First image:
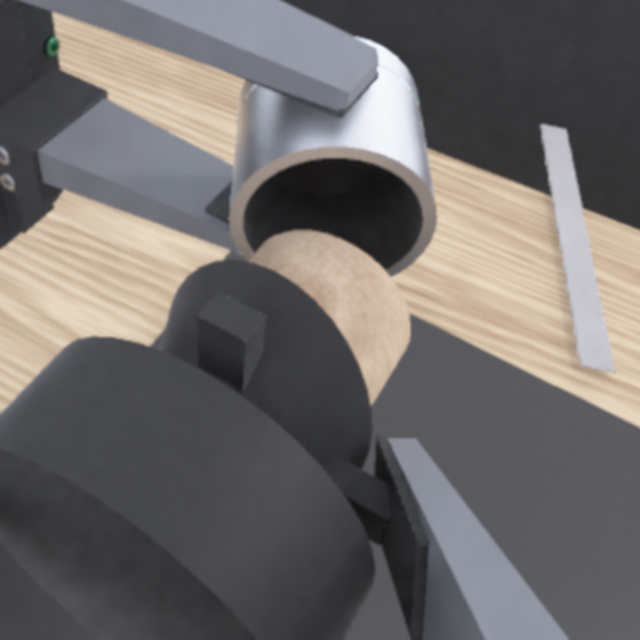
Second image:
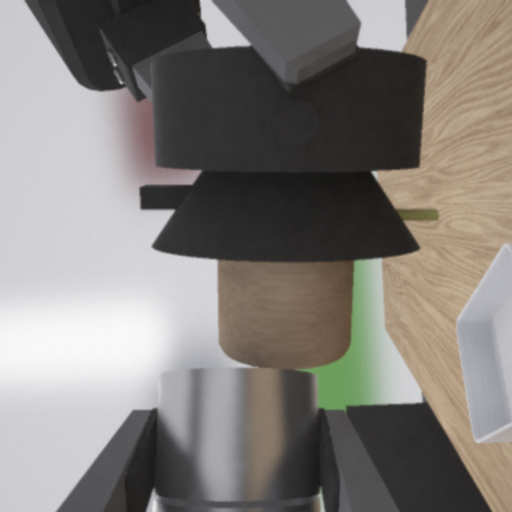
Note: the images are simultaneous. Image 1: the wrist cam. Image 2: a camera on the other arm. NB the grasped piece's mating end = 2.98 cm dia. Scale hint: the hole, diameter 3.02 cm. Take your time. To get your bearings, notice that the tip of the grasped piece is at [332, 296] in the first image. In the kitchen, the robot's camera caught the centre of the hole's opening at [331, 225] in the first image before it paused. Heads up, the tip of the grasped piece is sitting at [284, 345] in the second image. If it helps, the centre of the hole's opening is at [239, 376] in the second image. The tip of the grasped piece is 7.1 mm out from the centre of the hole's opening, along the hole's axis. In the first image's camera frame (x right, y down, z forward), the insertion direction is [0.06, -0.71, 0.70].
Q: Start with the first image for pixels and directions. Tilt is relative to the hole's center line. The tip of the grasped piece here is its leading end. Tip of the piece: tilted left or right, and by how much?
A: Right by 29°
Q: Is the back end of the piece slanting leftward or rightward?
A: It slants leftward.
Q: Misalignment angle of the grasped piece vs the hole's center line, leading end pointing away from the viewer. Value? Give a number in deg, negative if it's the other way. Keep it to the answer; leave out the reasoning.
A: 4
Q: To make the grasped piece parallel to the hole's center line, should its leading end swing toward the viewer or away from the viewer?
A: toward
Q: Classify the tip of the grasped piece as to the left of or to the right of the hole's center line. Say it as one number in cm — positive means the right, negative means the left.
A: -0.04
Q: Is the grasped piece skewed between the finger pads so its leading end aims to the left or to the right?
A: right
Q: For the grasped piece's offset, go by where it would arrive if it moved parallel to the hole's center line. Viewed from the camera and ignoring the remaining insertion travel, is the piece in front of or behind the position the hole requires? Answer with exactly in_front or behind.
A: behind
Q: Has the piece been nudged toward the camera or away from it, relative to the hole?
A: Away from it
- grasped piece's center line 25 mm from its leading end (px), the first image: [256, 401]
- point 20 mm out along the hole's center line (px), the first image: [335, 319]
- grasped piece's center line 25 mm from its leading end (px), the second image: [285, 236]
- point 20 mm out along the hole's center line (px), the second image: [239, 289]
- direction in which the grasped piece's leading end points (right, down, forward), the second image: [0.00, 0.97, 0.25]
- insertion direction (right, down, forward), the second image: [0.00, 0.97, -0.26]
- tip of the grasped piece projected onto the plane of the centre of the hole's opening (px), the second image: [284, 377]
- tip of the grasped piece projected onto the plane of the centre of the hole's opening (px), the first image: [331, 265]
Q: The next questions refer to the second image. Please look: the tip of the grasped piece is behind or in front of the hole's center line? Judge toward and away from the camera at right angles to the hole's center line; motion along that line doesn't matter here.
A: behind
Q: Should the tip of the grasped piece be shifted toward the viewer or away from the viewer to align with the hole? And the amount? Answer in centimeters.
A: 0.10 cm toward
